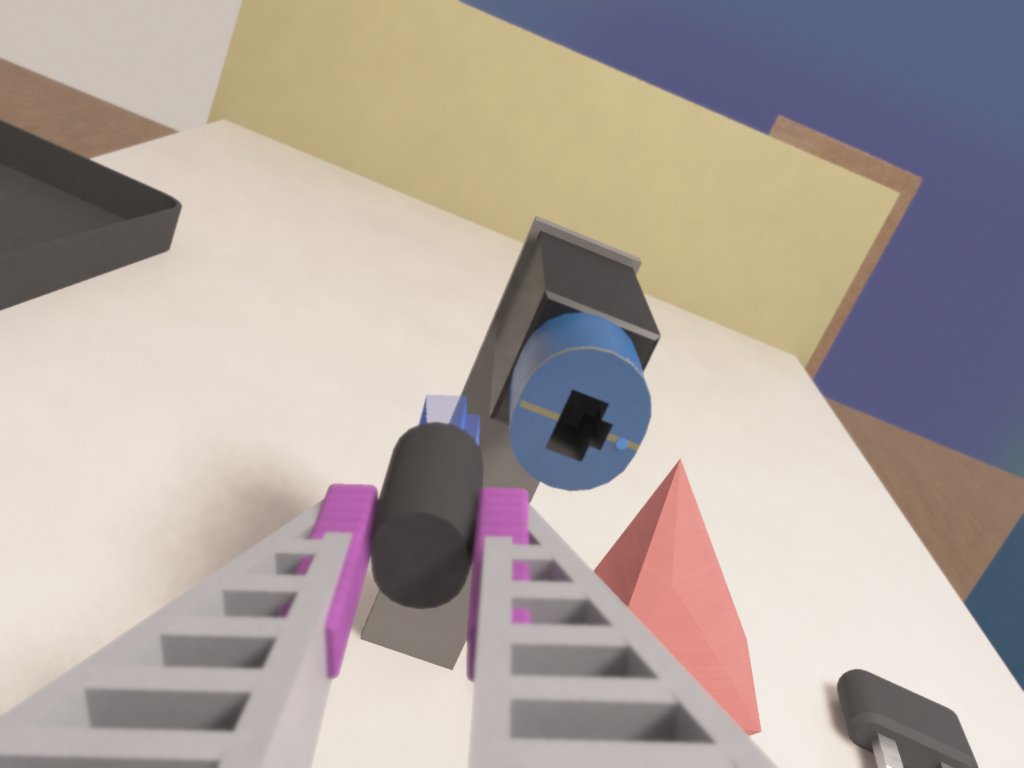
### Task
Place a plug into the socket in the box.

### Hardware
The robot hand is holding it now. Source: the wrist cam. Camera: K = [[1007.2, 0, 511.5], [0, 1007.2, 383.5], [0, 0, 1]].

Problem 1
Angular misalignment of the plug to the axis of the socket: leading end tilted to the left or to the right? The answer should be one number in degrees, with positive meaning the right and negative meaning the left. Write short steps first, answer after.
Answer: Leading end at x=446, y=426
30 mm back along its center line: x=427, y=520
If it were straight, that would be at x=432, y=511
The difference has a component of 4.6 px to the left
At about 7.14 px/mm, that's 4.6 / 7.14 = 0.6 mm
Its tail end leans asin(0.6 / 30) = 1° that way, so its leading end points to the right
=> 1
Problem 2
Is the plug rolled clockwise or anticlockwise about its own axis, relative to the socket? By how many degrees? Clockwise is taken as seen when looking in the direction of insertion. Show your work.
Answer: Across its leading end, its midline runs from x=420, y=425 to x=472, y=427
Matched to the socket, that would run from x=422, y=417 to x=471, y=435
So it's rolled about 21° anticlockwise
=> 21 degrees anticlockwise
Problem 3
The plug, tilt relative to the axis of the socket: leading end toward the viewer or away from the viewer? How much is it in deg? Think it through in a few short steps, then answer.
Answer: If it were straight, the plug would be seen about 24° from end-on
It's seen about 27° from end-on
Its tail end leans 27 - 24 = 3° away from the viewer, so its leading end points toward the viewer
=> 3 degrees toward
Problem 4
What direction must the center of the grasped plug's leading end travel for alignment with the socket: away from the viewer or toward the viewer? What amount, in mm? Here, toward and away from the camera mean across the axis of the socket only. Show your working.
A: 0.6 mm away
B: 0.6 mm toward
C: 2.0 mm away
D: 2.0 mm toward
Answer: Leading end at x=446, y=426, socket at x=576, y=426
Gap along the axis ≈ 5.6 mm
Pushed straight in, it lands at x=448, y=413
Its miss has a component of 10.6 px toward the viewer
Scale that way ≈ 5.32 px/mm
Offset = 10.6 / 5.32 = 2.0 mm
=> C
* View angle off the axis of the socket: 24 degrees
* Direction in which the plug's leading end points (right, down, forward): [0.03, -0.40, 0.92]
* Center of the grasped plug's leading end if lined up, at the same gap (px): x=578, y=439
